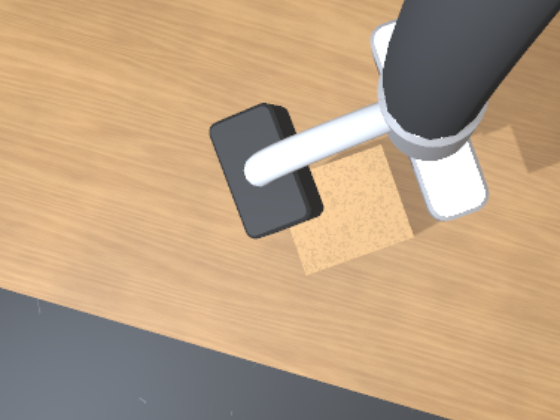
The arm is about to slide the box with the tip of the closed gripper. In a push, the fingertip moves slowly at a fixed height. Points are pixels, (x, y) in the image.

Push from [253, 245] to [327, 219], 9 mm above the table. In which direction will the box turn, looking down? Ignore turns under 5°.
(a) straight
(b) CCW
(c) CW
a
